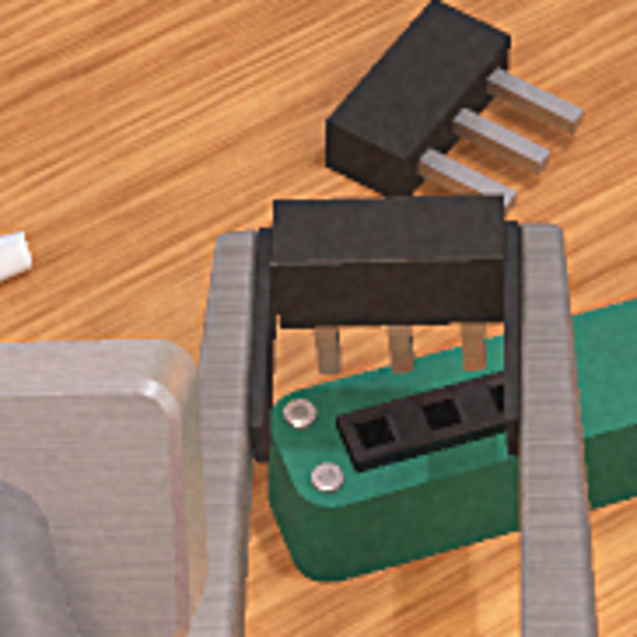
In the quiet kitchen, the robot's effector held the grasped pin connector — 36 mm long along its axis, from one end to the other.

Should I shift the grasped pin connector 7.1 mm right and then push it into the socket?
No. Swing the grasped pin connector's tail end 5.7° right and 2.4° away from the camera, pivoting on its bottom. Roll it 21.2° counterclockwise, as seen from its tail end. Then make that move, and push it straight in.

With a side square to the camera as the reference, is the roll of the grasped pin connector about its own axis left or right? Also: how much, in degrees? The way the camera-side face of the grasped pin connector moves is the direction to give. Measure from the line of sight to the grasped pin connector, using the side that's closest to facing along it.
6.6° left

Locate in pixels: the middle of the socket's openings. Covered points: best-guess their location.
(443, 411)

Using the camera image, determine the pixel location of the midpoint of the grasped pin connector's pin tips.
(403, 363)

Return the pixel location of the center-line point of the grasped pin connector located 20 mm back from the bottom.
(394, 290)

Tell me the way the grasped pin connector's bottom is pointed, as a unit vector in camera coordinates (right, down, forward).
[0.07, 0.70, 0.71]

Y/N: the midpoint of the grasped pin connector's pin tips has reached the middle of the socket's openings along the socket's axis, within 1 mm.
No

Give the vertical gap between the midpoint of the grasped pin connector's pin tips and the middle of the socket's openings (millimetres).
12.7

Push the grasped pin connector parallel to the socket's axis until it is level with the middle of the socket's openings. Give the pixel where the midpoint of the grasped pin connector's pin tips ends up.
(400, 410)
